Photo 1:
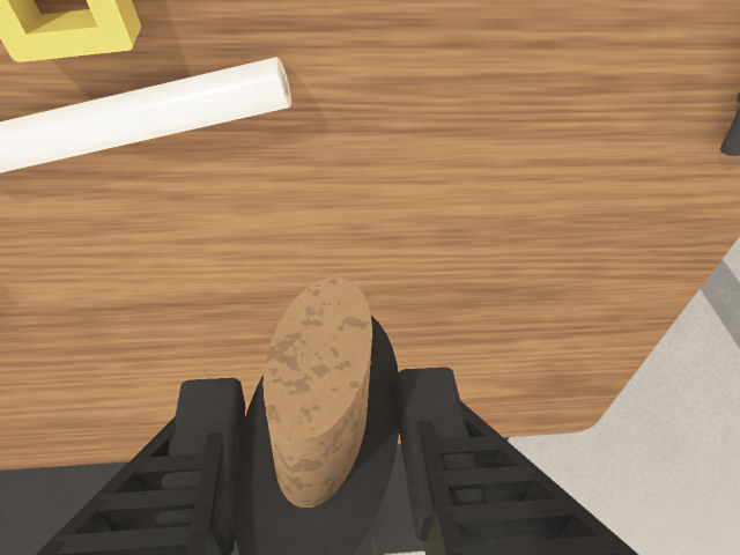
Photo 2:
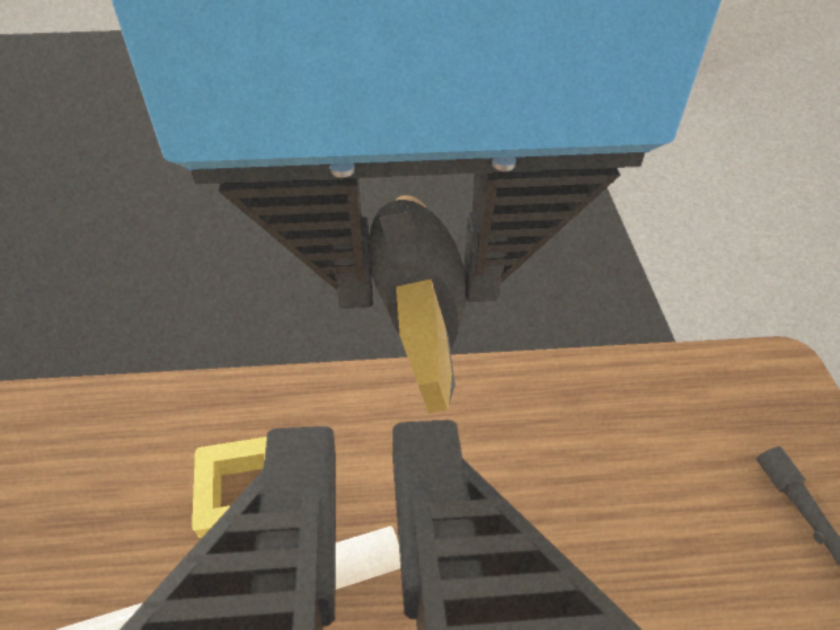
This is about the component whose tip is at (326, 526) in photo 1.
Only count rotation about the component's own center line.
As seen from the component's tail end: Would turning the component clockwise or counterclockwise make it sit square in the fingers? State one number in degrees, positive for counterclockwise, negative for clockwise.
13
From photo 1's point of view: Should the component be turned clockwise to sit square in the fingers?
no
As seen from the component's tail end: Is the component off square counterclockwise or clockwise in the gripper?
clockwise
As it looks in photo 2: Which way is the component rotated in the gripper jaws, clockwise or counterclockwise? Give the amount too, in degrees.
counterclockwise, 13°
